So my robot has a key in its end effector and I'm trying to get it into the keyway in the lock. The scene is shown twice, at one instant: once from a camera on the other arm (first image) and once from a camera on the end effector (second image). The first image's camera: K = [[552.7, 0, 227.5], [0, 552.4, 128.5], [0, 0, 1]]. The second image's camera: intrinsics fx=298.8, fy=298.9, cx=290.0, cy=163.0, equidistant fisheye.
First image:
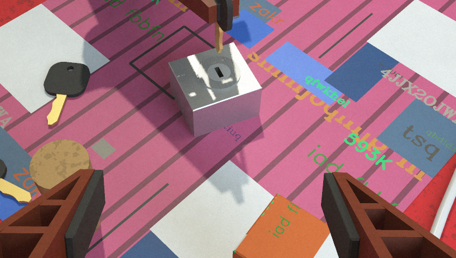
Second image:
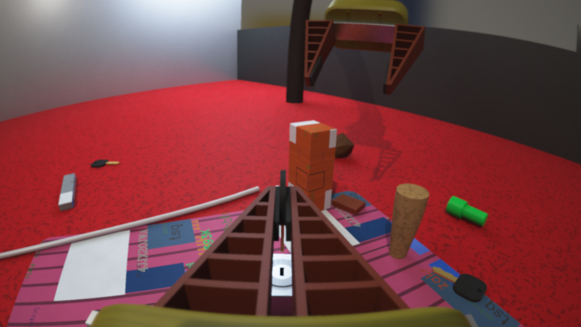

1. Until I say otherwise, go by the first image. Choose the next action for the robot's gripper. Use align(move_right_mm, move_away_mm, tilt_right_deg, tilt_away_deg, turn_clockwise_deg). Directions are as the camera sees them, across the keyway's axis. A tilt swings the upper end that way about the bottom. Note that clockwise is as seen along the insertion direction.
align(0.1, -0.1, 0, 0, 0)
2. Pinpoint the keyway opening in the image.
[218, 72]
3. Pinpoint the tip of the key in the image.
[218, 51]
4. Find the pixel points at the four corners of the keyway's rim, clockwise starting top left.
[214, 68], [218, 66], [223, 76], [219, 77]
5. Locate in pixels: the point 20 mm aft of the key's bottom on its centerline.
[219, 24]
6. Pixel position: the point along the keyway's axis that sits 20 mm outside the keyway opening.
[219, 47]
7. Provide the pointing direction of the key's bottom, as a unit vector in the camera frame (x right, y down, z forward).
[-0.02, 0.58, 0.82]
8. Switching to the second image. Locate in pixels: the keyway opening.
[281, 271]
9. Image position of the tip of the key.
[282, 250]
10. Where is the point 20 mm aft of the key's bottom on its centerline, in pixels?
[282, 221]
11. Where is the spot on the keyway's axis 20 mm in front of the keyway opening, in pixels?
[282, 245]
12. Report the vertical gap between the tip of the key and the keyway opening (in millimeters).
16
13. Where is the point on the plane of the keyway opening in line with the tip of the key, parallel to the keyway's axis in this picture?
[282, 271]
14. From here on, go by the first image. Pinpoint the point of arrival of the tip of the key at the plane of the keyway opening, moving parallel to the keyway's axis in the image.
[218, 72]
